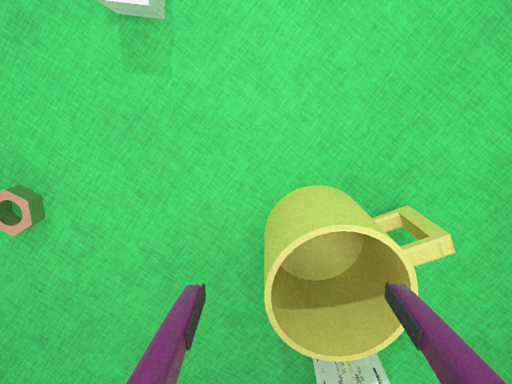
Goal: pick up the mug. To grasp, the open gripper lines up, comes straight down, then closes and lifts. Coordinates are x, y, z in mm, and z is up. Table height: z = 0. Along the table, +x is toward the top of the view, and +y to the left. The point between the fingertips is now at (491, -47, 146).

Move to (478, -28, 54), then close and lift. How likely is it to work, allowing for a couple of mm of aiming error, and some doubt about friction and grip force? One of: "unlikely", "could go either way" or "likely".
likely
